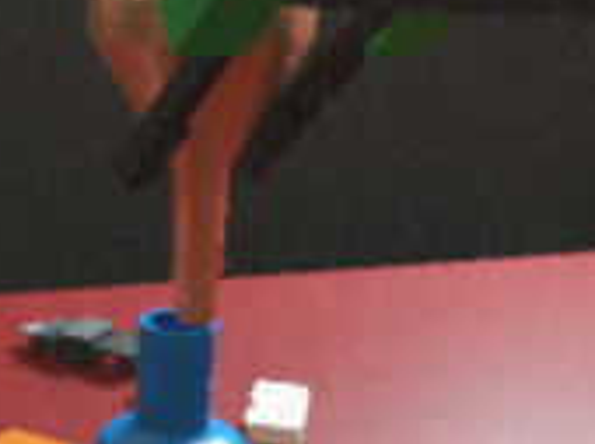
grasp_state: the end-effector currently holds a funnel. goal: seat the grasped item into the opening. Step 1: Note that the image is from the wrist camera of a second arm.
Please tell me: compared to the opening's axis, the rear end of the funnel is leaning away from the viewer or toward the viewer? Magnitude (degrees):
3° toward

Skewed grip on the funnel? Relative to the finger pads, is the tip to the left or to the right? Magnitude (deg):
4° right

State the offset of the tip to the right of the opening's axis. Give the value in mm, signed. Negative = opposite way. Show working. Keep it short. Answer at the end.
Tip at (196, 317), opening at (178, 321)
Gap along the axis ≈ 1.8 mm
Pushed straight in, it lands at (196, 323)
Its miss has a component of 18.0 px to the right
Scale that way ≈ 3.89 px/mm
Offset = 18.0 / 3.89 = 4.6 mm
Final answer: 4.6

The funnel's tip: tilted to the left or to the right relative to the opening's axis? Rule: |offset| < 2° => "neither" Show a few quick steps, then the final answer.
Tip at (196, 317)
50 mm back along its center line: (199, 121)
If it were straight, that would be at (210, 119)
The difference has a component of 10.7 px to the left
At about 4.19 px/mm, that's 10.7 / 4.19 = 2.6 mm
Its rear end leans asin(2.6 / 50) = 3° that way, so its tip points to the right
Final answer: right
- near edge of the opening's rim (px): (177, 331)
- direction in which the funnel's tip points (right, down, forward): [0.00, 0.91, 0.41]
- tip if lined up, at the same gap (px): (178, 314)
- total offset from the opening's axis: 4.8 mm
